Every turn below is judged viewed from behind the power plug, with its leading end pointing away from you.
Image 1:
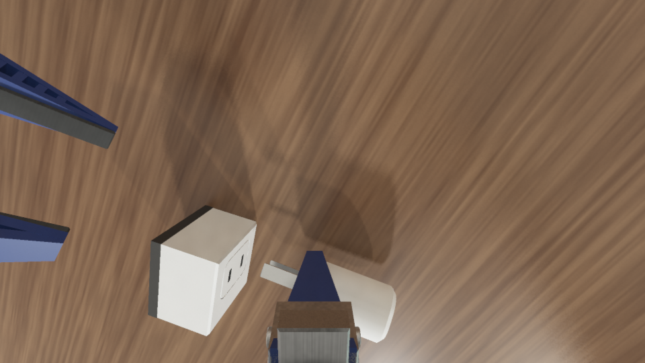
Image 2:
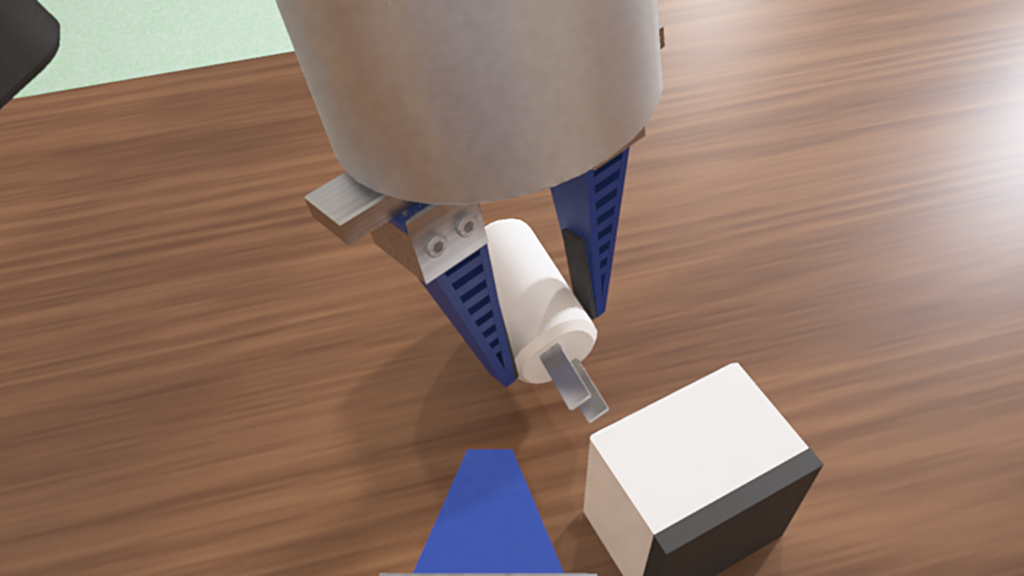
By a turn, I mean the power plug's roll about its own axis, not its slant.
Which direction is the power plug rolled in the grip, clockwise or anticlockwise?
Clockwise
